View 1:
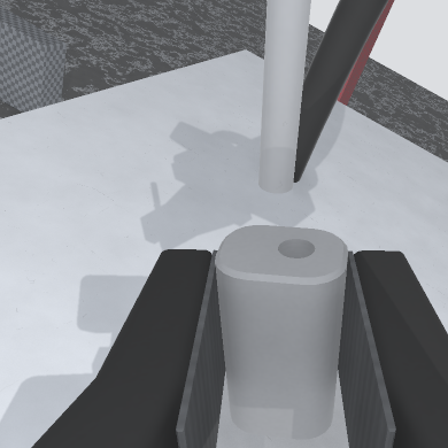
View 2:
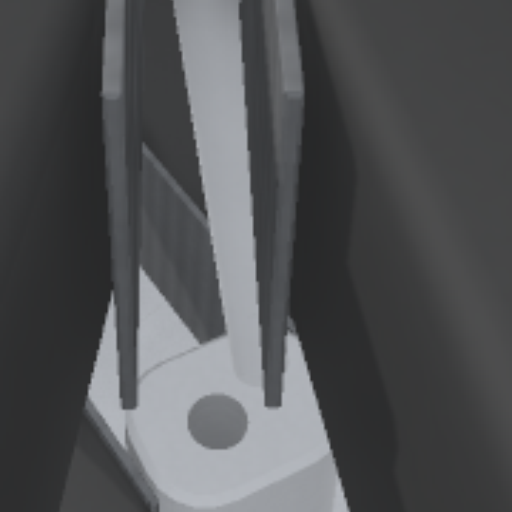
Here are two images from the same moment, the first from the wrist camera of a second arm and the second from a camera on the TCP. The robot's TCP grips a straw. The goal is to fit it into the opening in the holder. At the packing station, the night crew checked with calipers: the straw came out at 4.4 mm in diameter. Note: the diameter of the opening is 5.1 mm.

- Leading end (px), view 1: (275, 184)
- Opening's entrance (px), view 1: (296, 248)
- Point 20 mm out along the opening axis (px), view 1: (299, 92)
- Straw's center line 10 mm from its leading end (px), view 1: (281, 105)
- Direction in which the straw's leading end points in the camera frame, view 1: [-0.08, 0.69, 0.72]
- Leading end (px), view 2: (260, 362)
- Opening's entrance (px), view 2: (217, 421)
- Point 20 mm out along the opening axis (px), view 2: (220, 272)
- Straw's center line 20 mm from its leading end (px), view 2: (236, 191)
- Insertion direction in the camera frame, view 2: [0.01, 0.78, 0.62]
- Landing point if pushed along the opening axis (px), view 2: (257, 420)
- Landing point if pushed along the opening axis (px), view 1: (276, 241)

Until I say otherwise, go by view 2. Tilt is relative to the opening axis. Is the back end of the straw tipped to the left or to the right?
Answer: left

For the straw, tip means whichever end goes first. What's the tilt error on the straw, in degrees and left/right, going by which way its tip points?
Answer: 7° right

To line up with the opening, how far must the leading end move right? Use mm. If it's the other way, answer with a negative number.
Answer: -3

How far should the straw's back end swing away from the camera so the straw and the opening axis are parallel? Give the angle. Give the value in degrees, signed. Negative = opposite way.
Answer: -1

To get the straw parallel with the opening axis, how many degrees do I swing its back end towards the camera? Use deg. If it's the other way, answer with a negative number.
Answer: +1
